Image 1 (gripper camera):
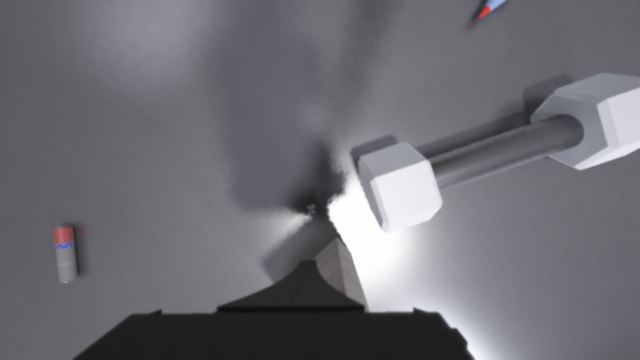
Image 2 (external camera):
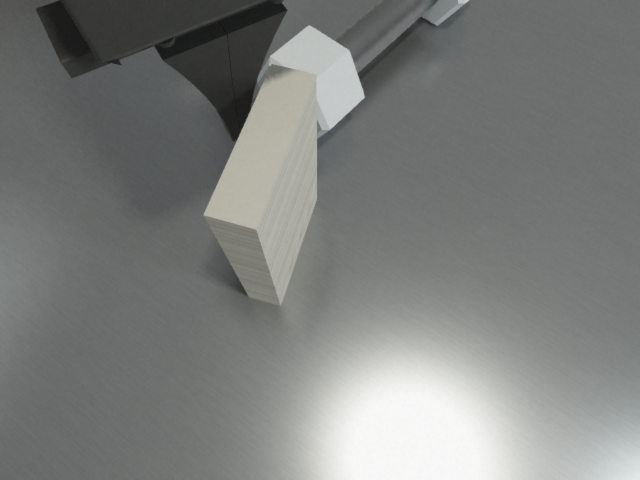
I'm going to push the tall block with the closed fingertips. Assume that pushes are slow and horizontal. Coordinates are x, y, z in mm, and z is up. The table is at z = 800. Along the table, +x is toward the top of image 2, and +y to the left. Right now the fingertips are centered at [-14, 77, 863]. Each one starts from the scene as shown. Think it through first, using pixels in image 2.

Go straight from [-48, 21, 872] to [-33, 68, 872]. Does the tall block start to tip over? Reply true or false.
Center of mass: [277, 204]
Path: [369, 191] to [253, 156]
The push is 72 mm up, and the edge of the base is 9 mm past the center of mass.
Tipping takes table friction over about 0.1, and most tables have more.
Answer: true

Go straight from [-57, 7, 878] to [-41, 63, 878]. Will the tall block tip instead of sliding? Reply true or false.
Center of mass: [277, 204]
Path: [412, 203] to [261, 165]
The push is 78 mm up, and the edge of the base is 9 mm past the center of mass.
Tipping takes table friction over about 0.1, and most tables have more.
Answer: true

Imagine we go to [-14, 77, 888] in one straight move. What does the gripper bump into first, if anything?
Path of the gripper's tip: [238, 133] to [227, 91]
Height above the table: 63 mm to 88 mm
Nothing is in the way.
Answer: Nothing
